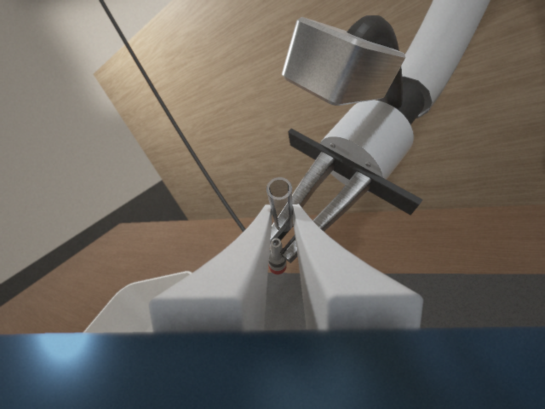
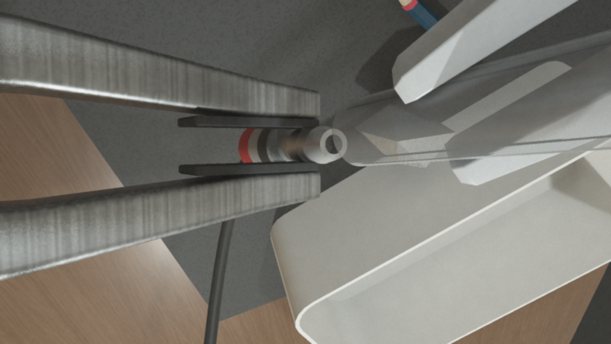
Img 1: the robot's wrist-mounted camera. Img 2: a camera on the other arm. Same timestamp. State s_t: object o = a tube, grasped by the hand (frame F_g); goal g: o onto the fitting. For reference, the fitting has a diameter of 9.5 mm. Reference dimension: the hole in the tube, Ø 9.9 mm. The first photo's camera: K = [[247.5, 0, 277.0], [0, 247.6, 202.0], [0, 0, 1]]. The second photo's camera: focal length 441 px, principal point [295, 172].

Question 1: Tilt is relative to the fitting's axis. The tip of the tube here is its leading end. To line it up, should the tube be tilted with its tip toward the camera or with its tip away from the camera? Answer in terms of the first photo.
Tilt it 8° with its tip toward the camera.

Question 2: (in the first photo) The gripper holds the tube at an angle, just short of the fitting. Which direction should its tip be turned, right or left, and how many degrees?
Left, 3 degrees

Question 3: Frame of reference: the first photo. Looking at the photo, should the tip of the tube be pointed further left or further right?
It should be pointed further left.

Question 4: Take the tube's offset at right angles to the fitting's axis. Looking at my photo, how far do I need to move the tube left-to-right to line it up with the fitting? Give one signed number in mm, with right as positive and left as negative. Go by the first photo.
-6 mm

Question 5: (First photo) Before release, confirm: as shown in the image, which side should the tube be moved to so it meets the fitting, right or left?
Left

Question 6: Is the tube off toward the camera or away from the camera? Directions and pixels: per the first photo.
away from the camera

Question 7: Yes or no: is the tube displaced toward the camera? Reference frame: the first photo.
No
